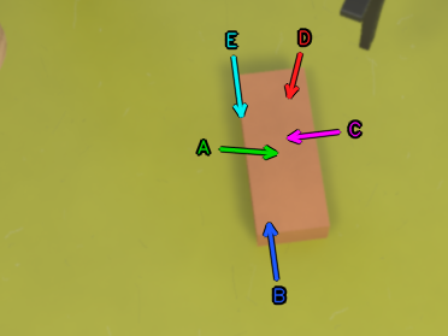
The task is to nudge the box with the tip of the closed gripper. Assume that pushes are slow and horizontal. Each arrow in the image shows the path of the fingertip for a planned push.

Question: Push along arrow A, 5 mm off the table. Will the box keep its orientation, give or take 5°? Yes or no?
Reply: No
